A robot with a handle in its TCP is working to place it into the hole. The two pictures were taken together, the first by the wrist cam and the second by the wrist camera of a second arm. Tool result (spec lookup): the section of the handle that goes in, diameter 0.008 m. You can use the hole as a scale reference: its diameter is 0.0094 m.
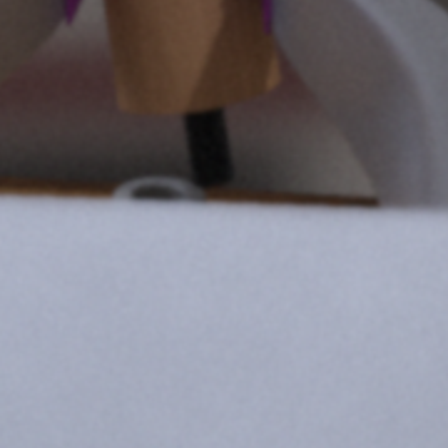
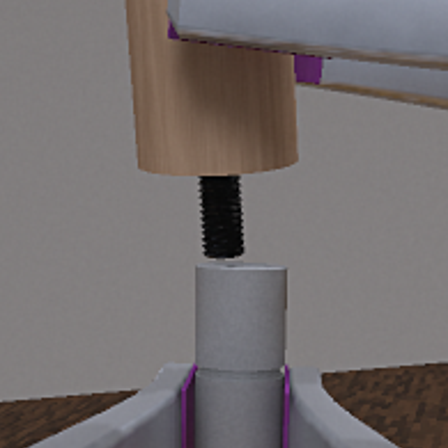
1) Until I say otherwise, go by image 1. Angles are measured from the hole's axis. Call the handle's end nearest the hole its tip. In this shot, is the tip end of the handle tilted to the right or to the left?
It's tilted to the right.

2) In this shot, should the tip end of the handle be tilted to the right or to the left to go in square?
It should be tilted to the left.

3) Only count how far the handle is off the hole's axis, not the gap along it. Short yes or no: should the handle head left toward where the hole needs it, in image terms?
Yes

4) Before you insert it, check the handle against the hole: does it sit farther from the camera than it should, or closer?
Farther

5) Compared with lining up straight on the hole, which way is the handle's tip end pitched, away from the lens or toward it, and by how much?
Toward the lens, 4°

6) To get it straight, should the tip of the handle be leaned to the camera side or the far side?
Lean it 4° to the far side.
